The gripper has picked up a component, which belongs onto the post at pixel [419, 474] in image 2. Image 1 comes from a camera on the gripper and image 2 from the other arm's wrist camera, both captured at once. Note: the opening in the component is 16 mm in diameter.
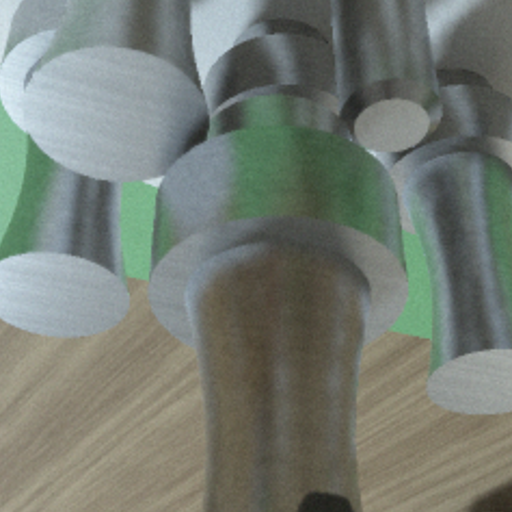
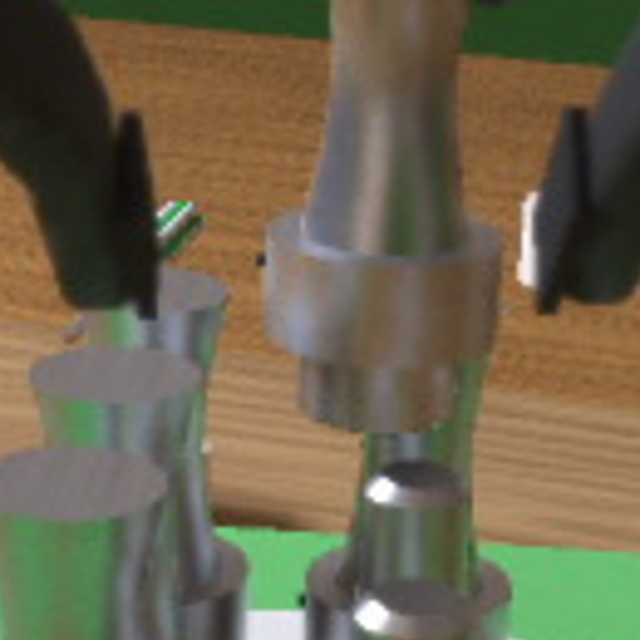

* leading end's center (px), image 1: (274, 150)
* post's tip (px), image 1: (391, 126)
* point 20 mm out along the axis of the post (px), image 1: (404, 235)
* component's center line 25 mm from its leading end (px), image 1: (277, 294)
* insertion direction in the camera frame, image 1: [0.01, -0.79, 0.61]
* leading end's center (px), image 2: (374, 408)
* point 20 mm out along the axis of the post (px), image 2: (428, 334)
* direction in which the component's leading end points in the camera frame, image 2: [-0.03, 0.93, 0.38]
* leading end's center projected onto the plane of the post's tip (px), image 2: (373, 432)
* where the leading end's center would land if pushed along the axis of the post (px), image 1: (274, 131)
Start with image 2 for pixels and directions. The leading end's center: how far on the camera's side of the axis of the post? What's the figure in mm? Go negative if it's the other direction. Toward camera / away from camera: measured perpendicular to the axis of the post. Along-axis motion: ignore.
-15
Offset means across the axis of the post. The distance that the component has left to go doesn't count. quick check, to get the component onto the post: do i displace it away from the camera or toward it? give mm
toward the camera, 15 mm
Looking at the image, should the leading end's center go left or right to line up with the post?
right
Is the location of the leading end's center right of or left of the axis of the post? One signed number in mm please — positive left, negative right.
7
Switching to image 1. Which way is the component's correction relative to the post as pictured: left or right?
Right
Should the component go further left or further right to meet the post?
right
